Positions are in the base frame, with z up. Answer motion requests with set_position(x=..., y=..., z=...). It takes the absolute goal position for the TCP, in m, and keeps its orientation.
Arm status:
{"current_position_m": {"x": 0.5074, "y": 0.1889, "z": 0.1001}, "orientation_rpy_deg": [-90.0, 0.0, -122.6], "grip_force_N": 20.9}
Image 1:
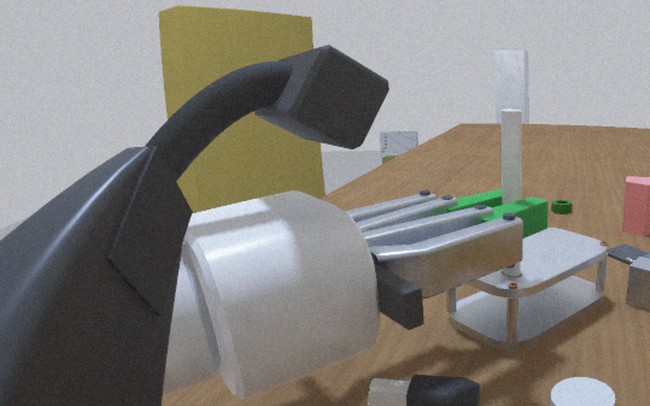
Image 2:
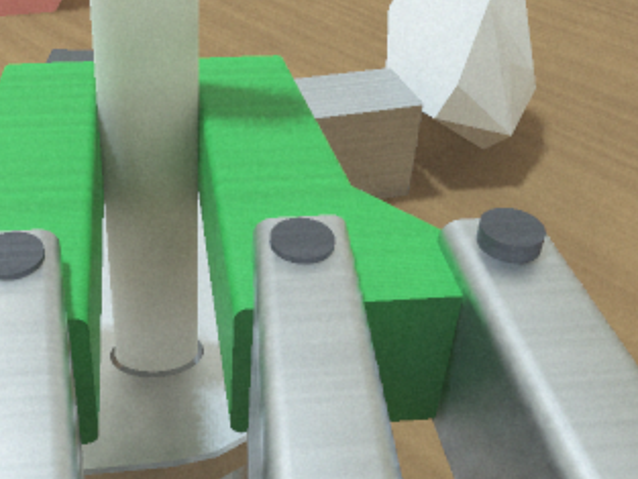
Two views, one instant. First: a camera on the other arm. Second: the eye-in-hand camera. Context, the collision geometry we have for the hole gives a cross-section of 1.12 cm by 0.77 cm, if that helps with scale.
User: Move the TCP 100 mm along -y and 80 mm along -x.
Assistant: set_position(x=0.4274, y=0.0889, z=0.1001)
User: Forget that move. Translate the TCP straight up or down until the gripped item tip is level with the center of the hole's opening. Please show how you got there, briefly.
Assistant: Now at {"x": 0.5074, "y": 0.1889, "z": 0.1001}
Move by {"x": 0.0000, "y": 0.0000, "z": -0.0001}
x: 0.5074 + 0.0000 = 0.5074
y: 0.1889 + 0.0000 = 0.1889
z: 0.1001 - 0.0001 = 0.1000
So: set_position(x=0.5074, y=0.1889, z=0.1000)
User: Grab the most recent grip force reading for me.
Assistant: 20.9 N
